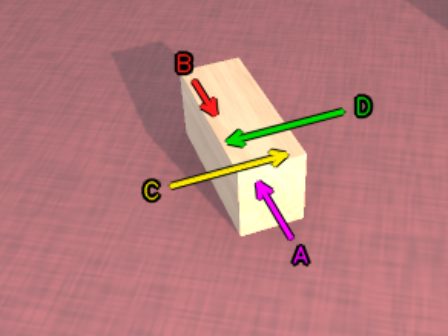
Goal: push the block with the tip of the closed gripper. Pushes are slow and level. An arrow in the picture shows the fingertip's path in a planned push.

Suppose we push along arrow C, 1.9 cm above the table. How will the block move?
It slides, and turns counterclockwise by about 55° (seen from above).

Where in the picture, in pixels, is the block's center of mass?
[239, 142]

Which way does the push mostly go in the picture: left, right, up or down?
right
